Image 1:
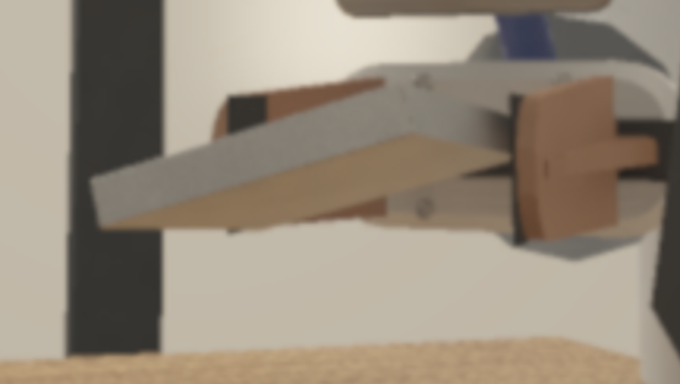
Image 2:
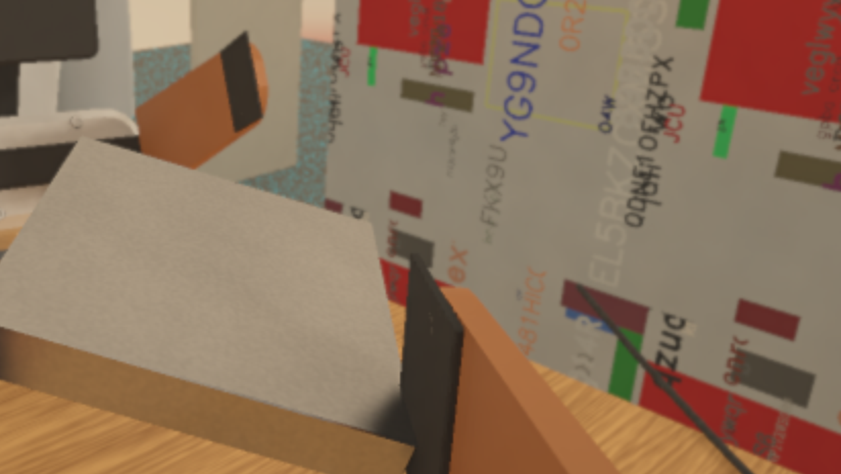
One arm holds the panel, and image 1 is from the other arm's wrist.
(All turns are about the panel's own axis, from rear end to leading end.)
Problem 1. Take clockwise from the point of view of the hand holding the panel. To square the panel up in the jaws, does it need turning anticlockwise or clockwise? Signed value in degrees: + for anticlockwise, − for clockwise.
16
